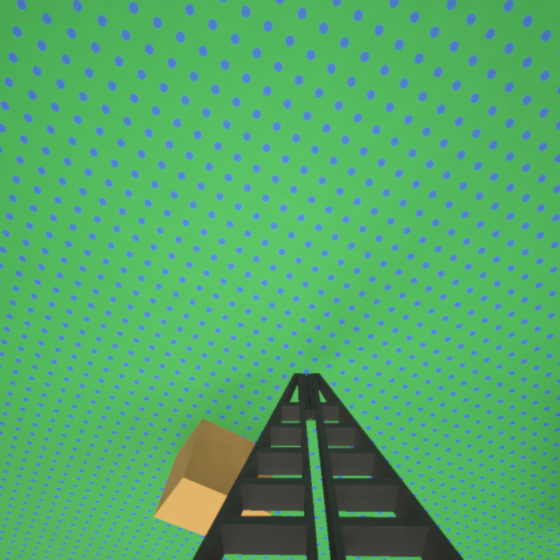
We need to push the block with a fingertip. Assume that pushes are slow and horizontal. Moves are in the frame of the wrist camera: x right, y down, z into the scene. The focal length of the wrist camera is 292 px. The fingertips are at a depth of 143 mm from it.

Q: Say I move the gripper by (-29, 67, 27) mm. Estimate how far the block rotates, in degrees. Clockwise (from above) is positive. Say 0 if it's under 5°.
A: 44

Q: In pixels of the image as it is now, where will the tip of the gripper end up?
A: (251, 476)

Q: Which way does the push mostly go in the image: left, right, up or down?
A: down

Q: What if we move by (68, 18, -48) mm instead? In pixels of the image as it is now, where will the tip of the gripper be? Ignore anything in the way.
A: (527, 481)
